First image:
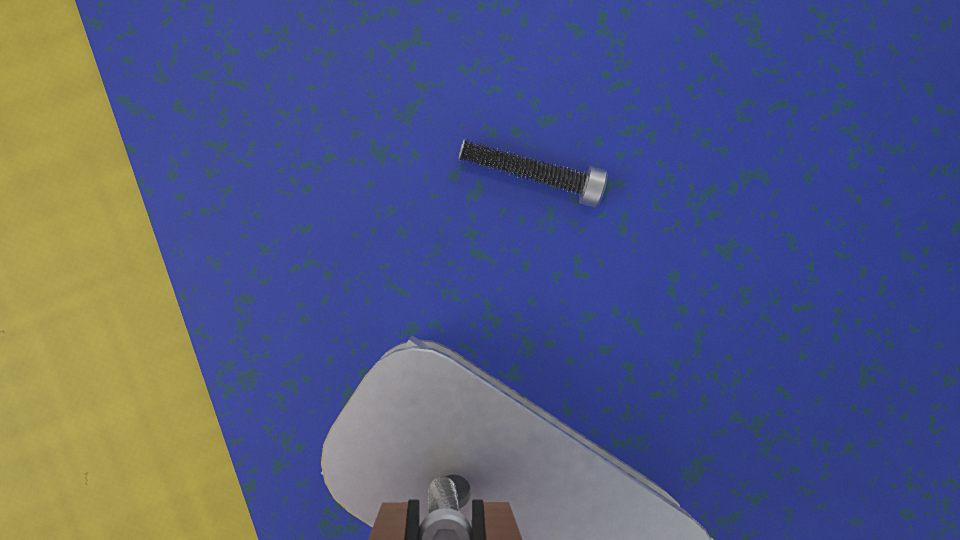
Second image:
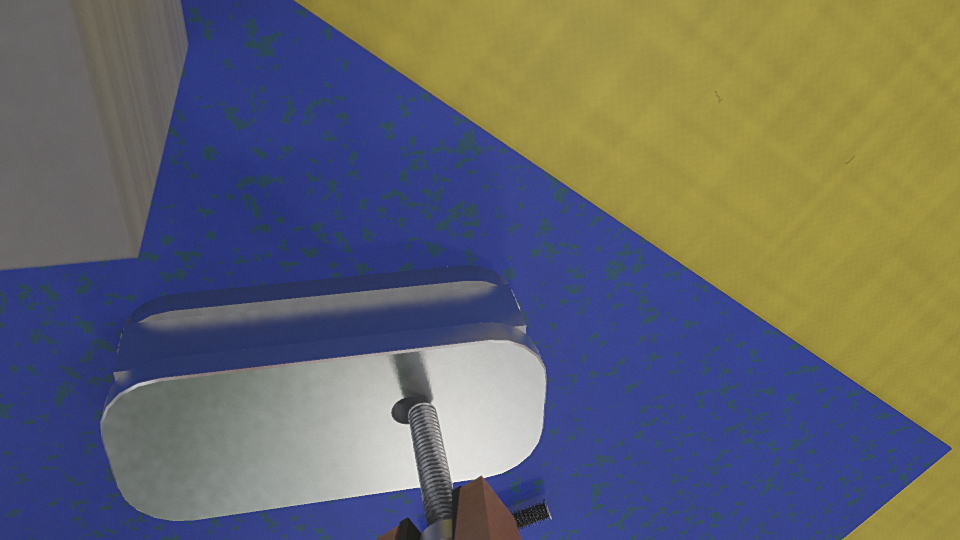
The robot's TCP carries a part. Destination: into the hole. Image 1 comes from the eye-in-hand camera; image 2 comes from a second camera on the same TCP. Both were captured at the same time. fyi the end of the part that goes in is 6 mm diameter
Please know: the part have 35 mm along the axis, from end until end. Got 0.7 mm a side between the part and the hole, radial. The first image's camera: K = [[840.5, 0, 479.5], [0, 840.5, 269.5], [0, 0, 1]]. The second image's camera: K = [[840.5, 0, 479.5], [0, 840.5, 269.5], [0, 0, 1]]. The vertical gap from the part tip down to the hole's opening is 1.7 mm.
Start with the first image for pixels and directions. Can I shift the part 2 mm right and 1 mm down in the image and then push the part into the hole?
Yes. It's already straight, so go ahead.
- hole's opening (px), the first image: [453, 492]
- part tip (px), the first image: [442, 490]
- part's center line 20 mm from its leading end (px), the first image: [444, 517]
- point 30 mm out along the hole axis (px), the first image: [454, 535]
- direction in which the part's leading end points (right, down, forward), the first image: [-0.06, 0.01, 1.00]
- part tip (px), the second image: [422, 412]
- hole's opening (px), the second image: [409, 410]
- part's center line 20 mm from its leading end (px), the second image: [436, 488]
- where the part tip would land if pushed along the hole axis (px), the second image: [420, 407]
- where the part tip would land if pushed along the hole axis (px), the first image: [442, 488]
